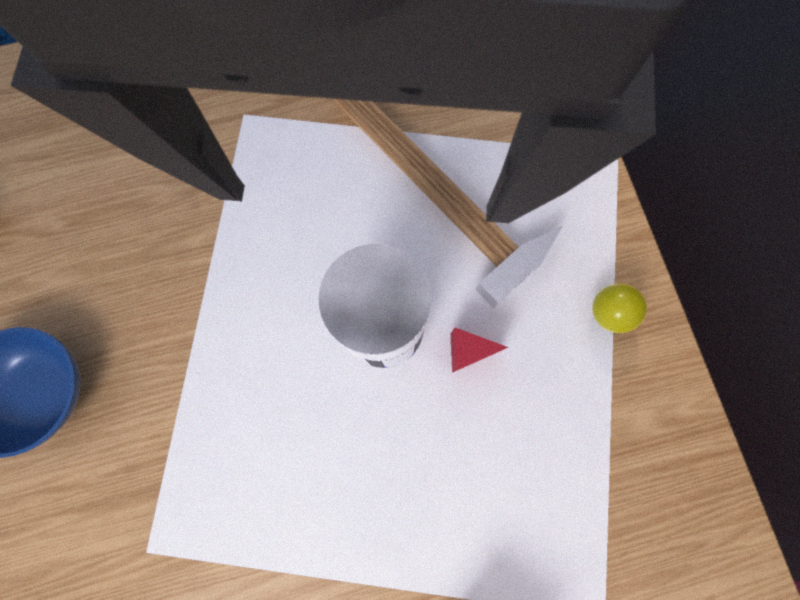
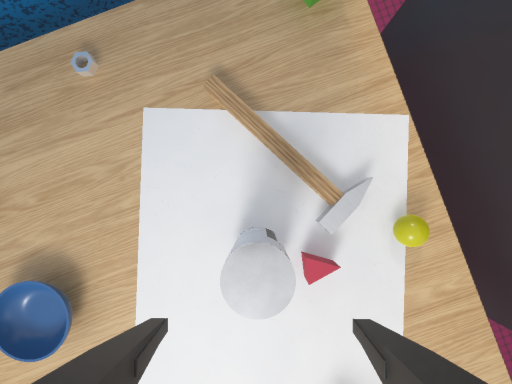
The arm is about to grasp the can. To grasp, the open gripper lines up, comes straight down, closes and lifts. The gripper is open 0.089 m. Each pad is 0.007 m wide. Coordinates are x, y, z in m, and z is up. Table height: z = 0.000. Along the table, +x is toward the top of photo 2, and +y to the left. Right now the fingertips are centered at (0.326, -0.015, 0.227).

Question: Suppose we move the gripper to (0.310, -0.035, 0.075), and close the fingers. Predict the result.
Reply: A finger hits the can on the way in.
